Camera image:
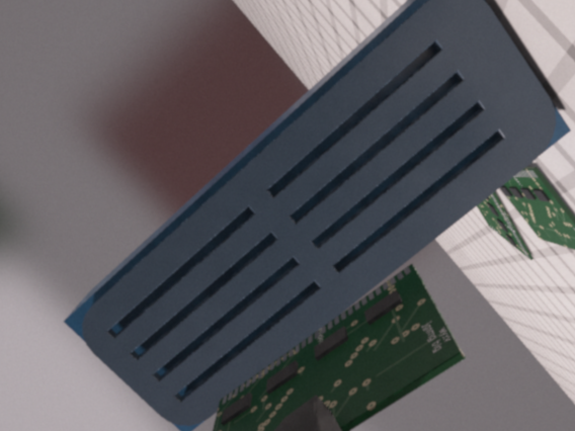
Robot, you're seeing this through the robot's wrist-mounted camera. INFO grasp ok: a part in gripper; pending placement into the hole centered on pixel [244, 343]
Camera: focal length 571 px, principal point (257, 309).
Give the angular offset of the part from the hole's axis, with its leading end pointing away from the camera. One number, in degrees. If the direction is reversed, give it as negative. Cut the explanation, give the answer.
-3.2
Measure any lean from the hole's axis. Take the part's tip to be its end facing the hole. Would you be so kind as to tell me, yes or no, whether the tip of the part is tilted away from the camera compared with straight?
No
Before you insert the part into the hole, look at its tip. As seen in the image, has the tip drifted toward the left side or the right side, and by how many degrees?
The right side, 4.6 degrees
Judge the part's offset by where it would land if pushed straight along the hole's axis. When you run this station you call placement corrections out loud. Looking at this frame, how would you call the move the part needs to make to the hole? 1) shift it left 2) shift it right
1
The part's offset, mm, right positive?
18.8 mm
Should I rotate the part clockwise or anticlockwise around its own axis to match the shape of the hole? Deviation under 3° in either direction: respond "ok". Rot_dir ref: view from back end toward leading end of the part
ok
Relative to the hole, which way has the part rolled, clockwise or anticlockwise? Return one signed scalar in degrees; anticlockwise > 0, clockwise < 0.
-1.0
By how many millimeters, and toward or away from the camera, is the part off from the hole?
17.6 mm toward the camera.
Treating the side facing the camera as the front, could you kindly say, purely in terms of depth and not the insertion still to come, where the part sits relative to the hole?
In front of it
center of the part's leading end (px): (311, 337)
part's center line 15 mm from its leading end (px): (312, 367)
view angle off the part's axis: 26.2°
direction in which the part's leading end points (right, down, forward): [0.07, -0.40, 0.92]
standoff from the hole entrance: 41.0 mm
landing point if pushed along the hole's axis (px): (299, 287)
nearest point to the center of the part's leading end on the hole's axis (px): (242, 406)
